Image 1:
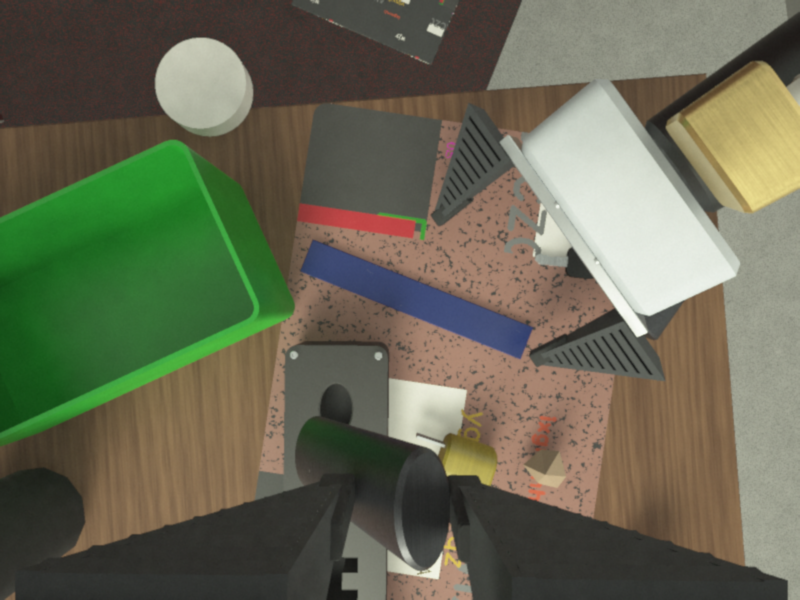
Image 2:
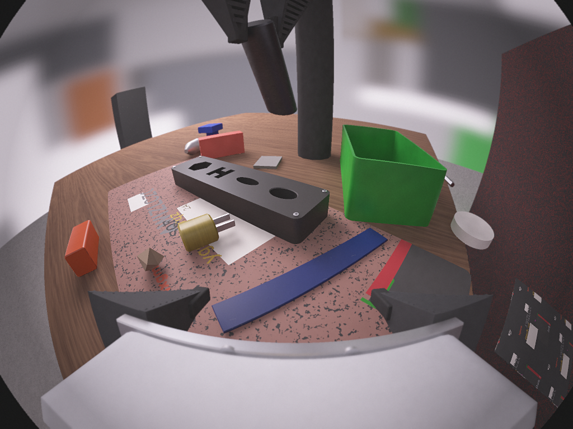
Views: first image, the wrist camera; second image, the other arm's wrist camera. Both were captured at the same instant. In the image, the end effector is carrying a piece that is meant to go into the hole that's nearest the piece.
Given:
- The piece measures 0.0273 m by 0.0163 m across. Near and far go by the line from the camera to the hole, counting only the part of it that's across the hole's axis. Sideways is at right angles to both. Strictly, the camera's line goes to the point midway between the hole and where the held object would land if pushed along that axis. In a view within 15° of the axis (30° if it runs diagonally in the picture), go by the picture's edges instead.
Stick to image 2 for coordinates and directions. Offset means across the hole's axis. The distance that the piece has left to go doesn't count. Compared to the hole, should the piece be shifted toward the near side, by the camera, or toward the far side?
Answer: Toward the far side, 6.8 mm.
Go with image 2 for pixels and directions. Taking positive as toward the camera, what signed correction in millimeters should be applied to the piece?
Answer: -6.8 mm
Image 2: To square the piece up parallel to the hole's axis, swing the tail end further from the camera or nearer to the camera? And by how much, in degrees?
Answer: Further, 31°
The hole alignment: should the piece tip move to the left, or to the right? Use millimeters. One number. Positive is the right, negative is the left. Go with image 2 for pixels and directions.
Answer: -0.7
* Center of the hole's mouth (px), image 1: (335, 409)
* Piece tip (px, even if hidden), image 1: (314, 452)
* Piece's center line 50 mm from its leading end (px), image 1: (378, 484)
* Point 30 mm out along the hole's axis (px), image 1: (325, 425)
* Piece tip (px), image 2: (282, 109)
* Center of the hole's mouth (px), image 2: (283, 192)
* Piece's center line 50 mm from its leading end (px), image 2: (263, 53)
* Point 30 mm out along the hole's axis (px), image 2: (282, 163)
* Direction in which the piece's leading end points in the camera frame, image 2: [0.21, 0.43, 0.88]
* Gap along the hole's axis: 78.5 mm
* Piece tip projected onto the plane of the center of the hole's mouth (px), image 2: (284, 196)
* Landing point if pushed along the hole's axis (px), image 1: (344, 401)
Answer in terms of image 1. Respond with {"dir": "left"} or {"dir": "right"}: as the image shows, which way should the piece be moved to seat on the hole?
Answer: {"dir": "left"}
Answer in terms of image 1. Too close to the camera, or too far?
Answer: Too close.
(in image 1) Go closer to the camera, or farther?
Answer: Farther.
